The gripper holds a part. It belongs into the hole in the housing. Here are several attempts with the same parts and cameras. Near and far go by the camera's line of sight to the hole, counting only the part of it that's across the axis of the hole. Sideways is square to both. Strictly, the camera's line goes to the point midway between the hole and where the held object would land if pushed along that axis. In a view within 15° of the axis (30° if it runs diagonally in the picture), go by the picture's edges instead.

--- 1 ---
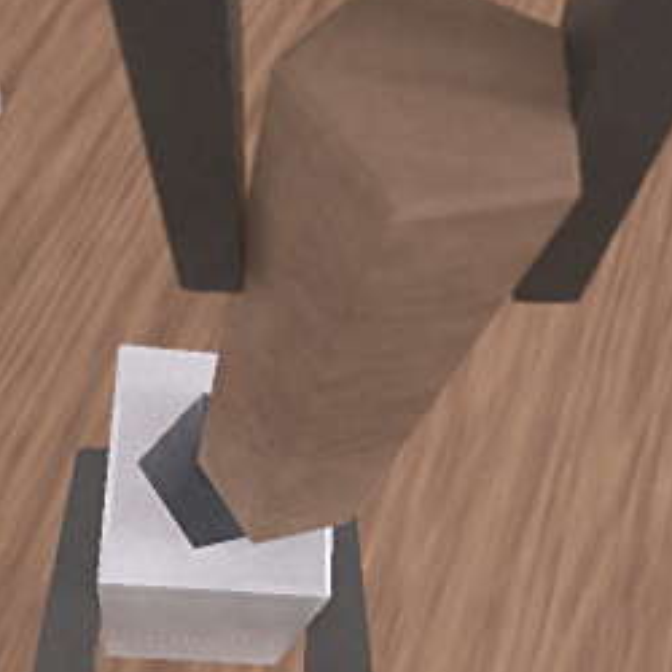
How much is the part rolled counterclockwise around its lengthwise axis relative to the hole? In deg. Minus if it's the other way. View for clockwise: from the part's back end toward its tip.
-1
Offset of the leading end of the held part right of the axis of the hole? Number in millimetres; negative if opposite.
9
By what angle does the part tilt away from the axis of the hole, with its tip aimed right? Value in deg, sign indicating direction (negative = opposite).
0
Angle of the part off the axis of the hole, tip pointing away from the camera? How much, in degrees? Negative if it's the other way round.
0
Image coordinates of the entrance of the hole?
(226, 470)
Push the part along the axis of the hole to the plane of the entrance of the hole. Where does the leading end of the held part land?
(280, 475)

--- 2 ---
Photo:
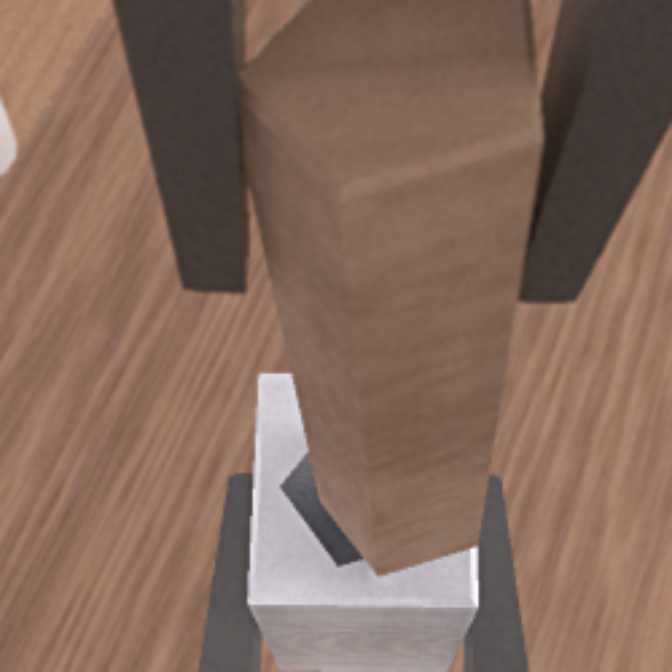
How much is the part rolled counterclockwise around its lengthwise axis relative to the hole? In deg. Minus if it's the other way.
0
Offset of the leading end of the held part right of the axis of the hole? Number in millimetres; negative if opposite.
7
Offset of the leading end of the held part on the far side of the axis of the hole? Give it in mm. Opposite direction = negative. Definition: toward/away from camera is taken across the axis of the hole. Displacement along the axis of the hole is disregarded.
-3
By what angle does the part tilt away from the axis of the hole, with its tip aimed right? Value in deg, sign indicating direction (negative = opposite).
3
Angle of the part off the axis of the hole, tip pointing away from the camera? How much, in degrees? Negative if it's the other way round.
-4
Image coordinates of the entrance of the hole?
(366, 487)
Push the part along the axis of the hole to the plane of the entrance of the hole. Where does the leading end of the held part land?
(404, 507)

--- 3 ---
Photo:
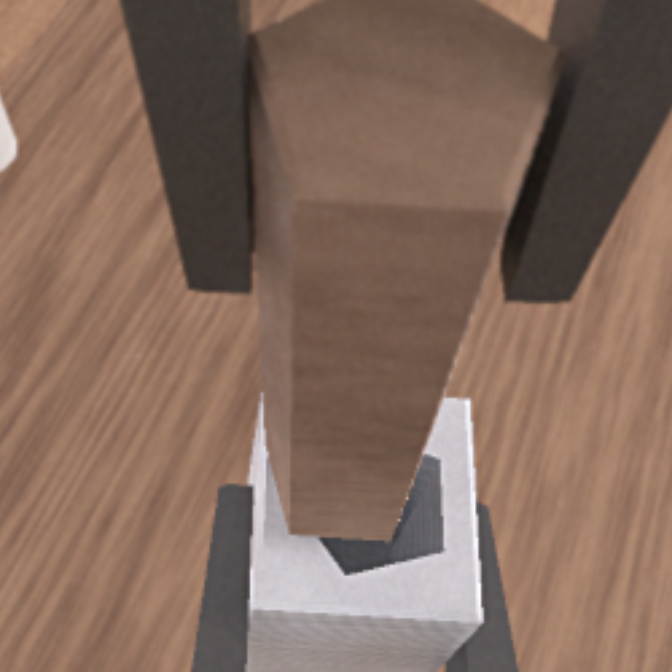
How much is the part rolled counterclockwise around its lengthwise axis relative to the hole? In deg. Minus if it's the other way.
-20
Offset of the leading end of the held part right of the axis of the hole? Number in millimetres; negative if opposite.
-6
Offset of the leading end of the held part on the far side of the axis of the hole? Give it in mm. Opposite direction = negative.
1
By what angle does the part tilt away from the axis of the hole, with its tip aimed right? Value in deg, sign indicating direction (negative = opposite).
3
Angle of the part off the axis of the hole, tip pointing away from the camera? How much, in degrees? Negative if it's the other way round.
7
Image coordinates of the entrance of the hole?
(372, 499)
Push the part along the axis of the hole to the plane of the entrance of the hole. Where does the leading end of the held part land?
(340, 481)

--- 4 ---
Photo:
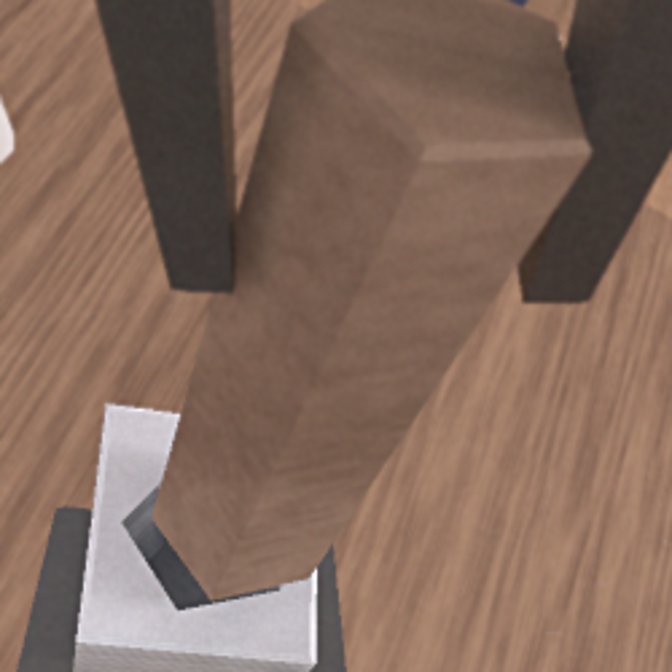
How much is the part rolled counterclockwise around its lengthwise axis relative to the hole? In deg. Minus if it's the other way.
2
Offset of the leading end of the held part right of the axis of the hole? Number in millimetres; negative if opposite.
4
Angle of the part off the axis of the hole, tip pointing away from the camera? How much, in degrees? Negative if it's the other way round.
-4
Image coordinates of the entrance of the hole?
(211, 532)
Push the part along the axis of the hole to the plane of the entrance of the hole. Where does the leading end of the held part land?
(233, 538)
